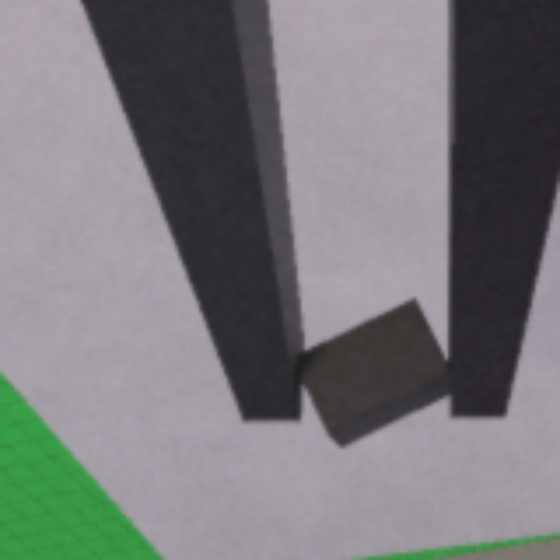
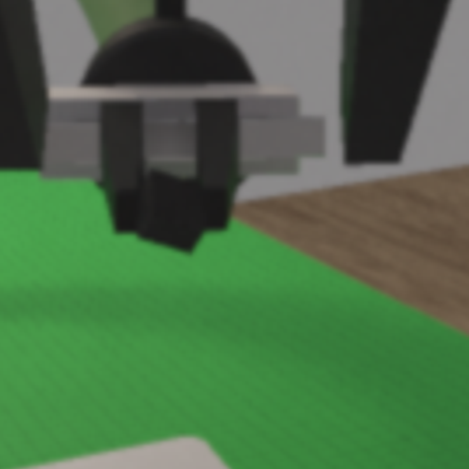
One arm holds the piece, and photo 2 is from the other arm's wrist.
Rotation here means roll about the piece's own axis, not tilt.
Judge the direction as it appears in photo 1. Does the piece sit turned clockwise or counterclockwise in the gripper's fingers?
Counterclockwise
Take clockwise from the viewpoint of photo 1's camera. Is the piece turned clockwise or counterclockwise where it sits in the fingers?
Counterclockwise
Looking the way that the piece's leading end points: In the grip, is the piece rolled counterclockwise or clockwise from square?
Counterclockwise
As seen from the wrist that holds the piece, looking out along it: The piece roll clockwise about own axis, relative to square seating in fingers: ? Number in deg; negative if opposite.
-25
